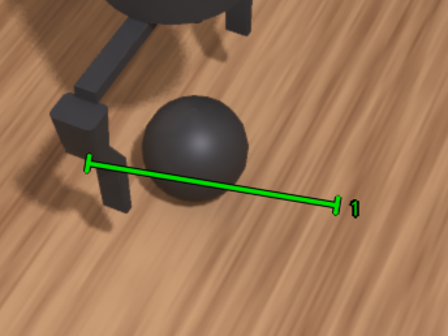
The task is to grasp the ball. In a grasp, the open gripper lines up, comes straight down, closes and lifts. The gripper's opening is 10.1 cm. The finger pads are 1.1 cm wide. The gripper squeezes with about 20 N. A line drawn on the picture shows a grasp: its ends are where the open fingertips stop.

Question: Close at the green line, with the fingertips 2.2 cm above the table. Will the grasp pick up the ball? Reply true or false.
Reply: false
